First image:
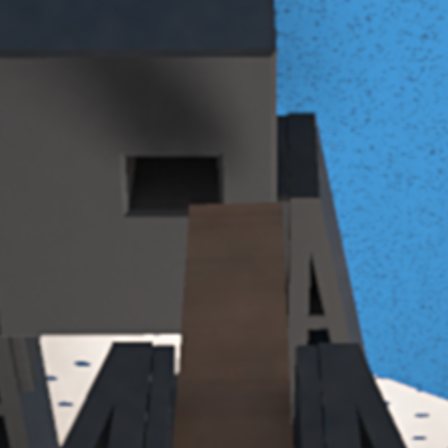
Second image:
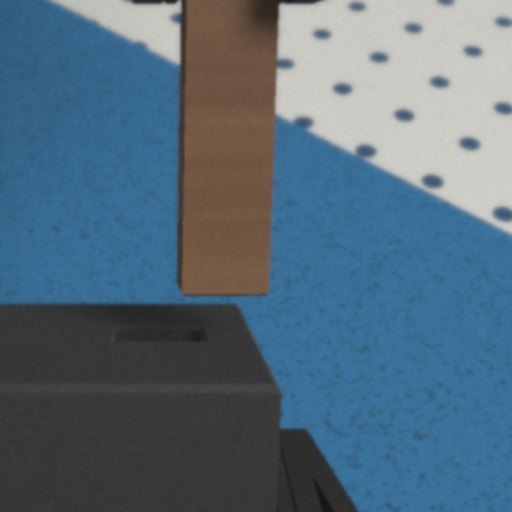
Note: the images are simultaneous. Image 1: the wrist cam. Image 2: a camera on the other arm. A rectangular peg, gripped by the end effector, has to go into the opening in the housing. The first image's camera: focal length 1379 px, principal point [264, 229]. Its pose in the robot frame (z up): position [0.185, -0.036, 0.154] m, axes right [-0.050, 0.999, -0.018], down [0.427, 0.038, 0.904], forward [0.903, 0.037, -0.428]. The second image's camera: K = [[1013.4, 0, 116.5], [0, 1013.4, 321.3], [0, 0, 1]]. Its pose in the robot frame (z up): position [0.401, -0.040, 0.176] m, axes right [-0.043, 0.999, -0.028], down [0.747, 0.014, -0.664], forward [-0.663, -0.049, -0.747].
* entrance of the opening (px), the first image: [172, 185]
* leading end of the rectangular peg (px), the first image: [237, 228]
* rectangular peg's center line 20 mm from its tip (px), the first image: [236, 334]
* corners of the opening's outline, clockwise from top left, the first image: [124, 158], [218, 157], [219, 212], [127, 212]
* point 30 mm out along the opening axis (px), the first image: [157, 342]
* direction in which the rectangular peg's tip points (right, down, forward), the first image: [-0.01, -0.51, 0.86]
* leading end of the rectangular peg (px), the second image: [221, 290]
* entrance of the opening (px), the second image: [158, 332]
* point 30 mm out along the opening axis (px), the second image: [161, 74]
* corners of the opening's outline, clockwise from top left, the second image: [115, 325], [198, 325], [203, 340], [115, 340]
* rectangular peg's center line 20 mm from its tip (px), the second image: [225, 114]
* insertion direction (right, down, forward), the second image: [0.00, 0.97, 0.25]
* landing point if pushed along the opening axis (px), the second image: [220, 337]
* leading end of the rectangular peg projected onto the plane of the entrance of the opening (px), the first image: [237, 202]
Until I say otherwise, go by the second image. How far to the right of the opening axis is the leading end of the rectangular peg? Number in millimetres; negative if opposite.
7
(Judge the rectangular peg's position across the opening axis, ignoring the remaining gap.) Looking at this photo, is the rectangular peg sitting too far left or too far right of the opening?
It's sitting too far right.
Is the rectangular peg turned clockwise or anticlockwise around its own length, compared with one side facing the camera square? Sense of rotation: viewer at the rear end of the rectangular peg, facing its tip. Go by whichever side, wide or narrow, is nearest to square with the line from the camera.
anticlockwise
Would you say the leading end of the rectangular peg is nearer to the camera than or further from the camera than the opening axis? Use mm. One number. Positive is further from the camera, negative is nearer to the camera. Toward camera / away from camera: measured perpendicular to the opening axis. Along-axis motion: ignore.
-2
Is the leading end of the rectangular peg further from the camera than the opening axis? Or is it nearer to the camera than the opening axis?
nearer
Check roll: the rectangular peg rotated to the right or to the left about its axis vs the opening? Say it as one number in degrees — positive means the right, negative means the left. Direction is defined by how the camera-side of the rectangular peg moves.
2
